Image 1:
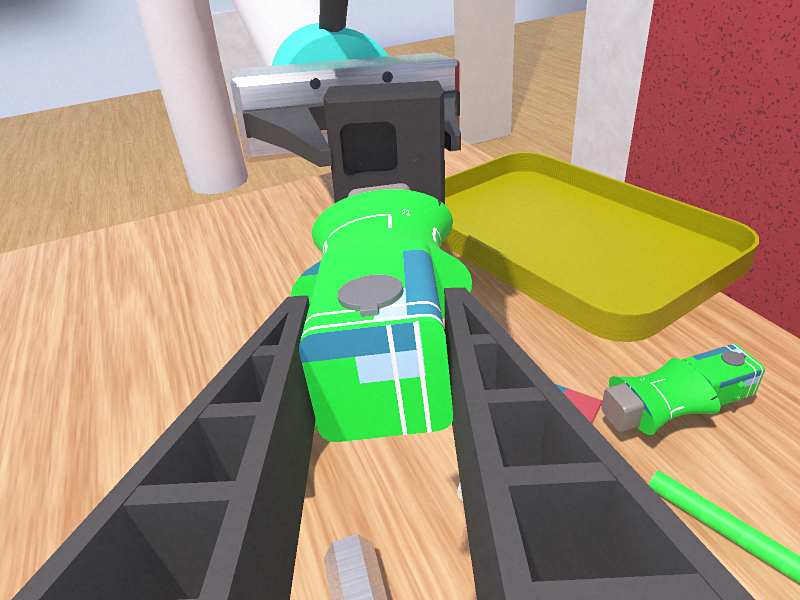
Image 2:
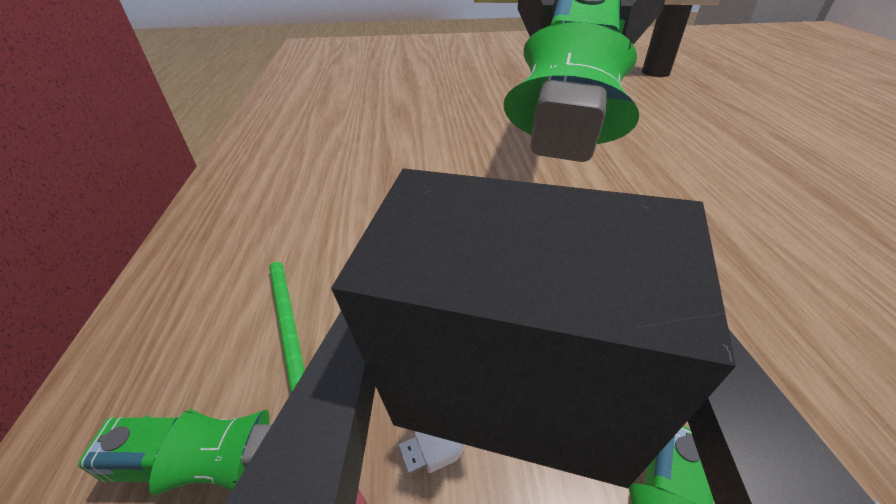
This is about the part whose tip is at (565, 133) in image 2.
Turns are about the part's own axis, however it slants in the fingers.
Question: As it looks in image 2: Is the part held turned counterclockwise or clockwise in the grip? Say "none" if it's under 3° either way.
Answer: clockwise
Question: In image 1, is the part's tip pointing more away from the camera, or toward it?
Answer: away
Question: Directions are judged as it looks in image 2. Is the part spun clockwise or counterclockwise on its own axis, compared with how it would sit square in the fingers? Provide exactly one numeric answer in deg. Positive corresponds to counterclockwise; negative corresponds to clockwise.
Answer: -4.1
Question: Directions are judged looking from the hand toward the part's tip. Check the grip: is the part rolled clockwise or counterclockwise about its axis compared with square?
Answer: counterclockwise
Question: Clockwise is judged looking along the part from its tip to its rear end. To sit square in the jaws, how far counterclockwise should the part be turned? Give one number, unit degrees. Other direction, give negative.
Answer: 4.1
